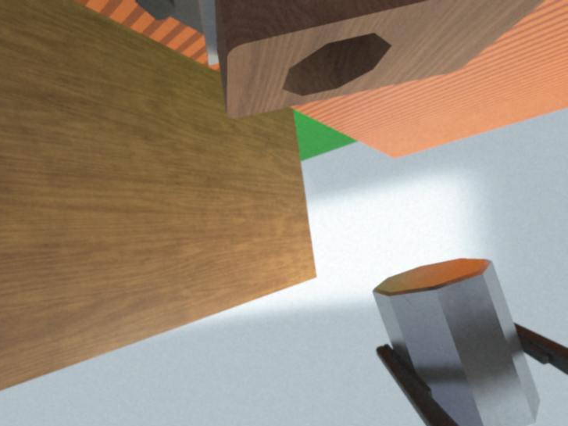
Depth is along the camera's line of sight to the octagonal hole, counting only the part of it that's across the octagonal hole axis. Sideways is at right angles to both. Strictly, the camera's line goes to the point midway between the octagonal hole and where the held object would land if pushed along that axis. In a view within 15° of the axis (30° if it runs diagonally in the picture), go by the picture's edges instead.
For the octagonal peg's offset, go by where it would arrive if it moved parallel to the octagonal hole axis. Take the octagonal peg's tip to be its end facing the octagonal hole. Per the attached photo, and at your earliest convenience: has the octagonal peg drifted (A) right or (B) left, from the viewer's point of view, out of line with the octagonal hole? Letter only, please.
A
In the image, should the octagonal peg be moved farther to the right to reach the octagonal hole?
No
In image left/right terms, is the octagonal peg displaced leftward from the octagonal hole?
No
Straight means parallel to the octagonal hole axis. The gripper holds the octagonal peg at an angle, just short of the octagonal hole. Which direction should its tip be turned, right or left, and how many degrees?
Right, 10.5 degrees
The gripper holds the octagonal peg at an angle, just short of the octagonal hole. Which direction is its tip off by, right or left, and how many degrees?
Left, 10.5 degrees
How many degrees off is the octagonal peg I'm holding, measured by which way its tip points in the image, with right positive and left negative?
-10.5°
